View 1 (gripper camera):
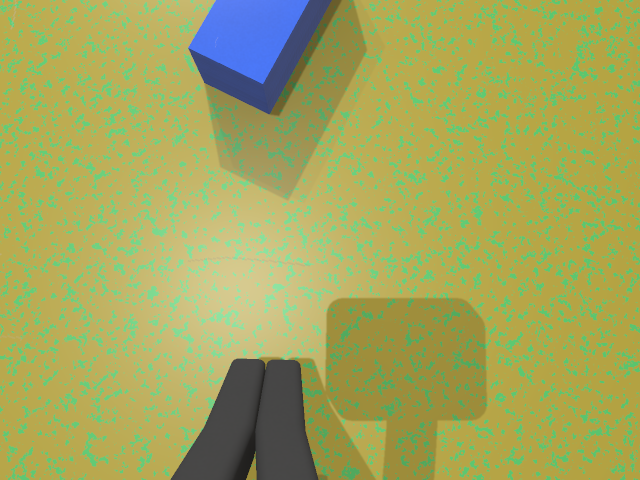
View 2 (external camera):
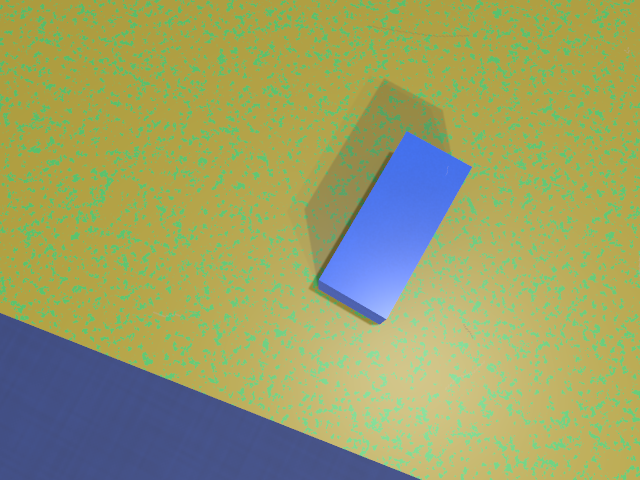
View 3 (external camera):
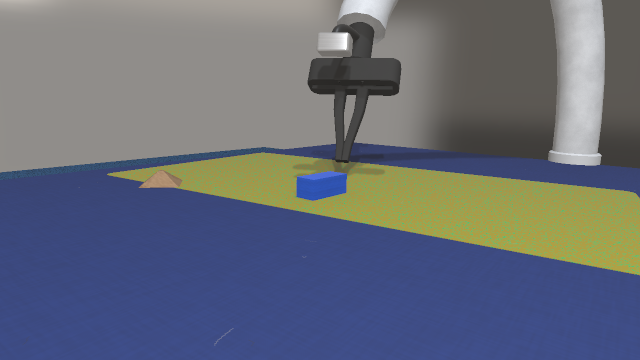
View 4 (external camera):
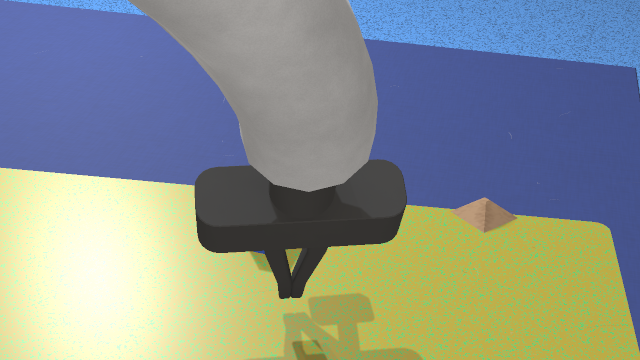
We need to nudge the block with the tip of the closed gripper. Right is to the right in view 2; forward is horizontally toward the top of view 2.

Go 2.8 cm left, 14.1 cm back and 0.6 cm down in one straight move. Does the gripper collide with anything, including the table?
Yes.
